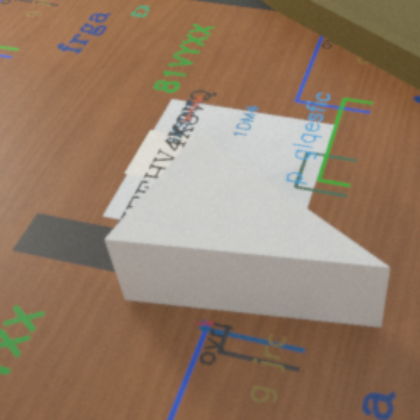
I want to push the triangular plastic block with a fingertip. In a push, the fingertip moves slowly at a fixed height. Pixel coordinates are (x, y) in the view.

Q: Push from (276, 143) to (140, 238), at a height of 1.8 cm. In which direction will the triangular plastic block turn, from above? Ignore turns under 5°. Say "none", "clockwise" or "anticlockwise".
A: anticlockwise
